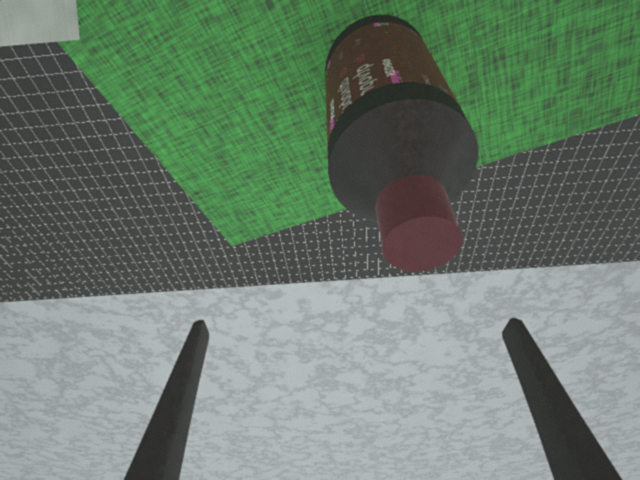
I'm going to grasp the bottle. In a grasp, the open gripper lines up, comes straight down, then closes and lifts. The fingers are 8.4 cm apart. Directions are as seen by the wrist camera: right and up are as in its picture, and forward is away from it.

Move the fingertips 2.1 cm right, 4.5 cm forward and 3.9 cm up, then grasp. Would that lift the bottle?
Yes.

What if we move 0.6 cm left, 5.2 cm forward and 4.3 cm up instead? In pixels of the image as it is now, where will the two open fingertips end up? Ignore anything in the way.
[228, 194] and [430, 193]

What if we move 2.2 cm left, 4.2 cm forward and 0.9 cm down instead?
[182, 324] and [397, 323]
